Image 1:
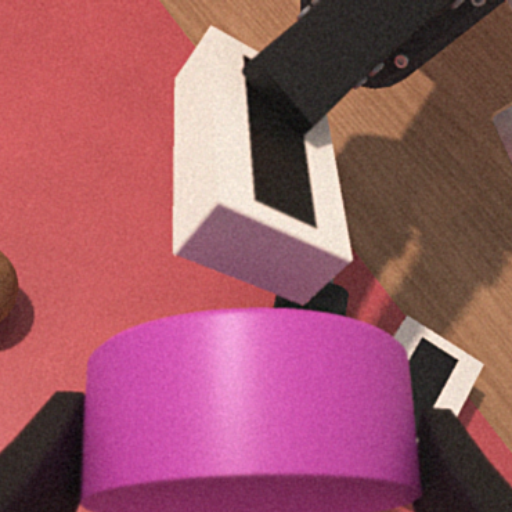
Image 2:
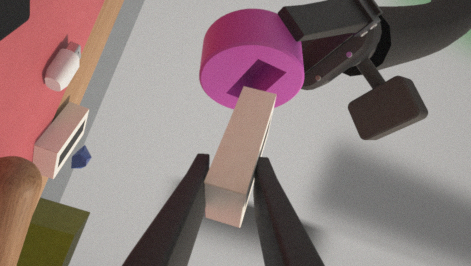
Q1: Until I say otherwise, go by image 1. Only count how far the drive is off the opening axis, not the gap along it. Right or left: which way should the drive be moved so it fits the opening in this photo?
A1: left
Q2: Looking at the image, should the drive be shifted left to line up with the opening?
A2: Yes
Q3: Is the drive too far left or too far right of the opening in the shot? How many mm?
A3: Right, 2.7 mm
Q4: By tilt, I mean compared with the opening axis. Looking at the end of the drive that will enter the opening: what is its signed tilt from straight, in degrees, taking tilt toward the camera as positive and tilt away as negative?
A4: 17°
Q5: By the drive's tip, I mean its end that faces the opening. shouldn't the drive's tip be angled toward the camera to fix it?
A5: no
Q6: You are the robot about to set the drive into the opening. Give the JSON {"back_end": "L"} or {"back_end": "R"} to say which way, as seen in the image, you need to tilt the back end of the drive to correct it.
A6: {"back_end": "R"}
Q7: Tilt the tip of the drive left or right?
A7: Left
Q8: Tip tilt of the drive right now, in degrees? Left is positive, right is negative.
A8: -2°
